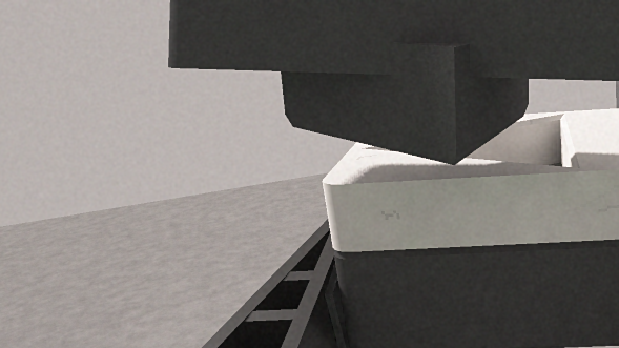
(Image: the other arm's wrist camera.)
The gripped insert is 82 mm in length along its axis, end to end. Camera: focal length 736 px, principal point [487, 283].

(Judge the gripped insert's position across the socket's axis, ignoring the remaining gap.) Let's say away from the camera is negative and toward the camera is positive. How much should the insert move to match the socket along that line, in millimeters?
-19.0 mm
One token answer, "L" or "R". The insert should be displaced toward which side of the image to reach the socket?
R
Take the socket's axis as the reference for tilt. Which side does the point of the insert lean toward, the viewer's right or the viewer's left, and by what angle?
The viewer's left, 4°
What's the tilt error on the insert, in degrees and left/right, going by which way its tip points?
4° left
